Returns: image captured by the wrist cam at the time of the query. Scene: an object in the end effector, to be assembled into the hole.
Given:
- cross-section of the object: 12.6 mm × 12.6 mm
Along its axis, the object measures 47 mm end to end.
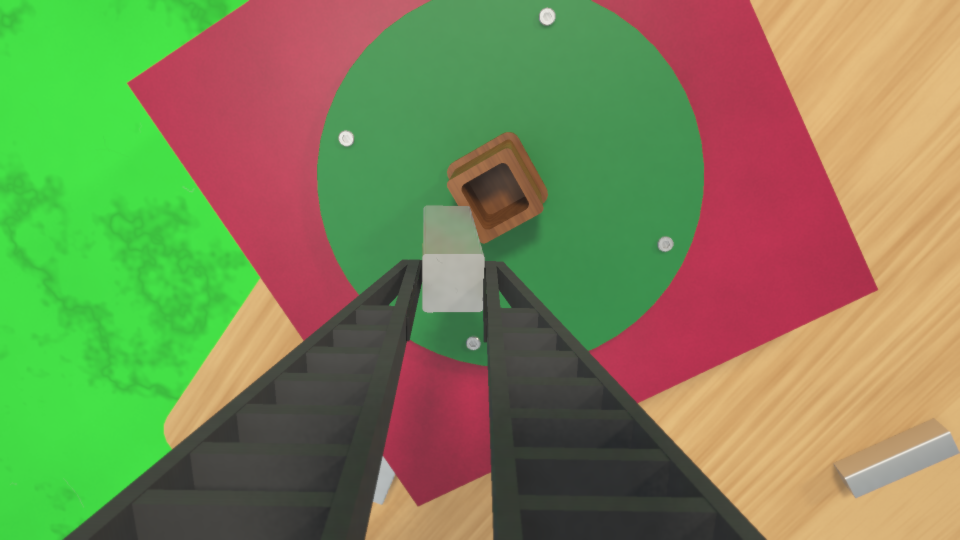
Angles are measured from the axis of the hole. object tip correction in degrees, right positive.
7
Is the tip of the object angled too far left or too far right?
Too far left
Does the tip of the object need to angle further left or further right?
Further right
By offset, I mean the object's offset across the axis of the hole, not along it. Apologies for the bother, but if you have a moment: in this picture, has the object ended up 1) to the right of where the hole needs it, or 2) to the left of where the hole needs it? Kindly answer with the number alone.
2
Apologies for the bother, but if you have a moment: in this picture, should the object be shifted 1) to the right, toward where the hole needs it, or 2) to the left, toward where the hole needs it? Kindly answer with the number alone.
1
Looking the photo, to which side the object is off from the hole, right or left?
Left
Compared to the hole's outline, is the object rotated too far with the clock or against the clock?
with
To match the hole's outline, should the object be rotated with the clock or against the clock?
against
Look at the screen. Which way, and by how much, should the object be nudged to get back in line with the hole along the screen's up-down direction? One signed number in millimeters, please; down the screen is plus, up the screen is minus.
-8.3 mm
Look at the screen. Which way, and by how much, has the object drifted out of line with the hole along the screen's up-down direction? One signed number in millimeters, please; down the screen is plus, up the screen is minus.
+8.3 mm
